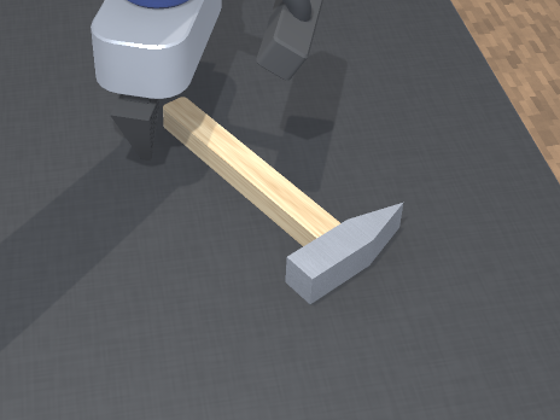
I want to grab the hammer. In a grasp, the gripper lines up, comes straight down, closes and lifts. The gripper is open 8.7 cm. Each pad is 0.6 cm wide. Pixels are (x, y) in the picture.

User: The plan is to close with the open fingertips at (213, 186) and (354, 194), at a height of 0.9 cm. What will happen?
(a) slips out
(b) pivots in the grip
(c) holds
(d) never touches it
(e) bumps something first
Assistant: b
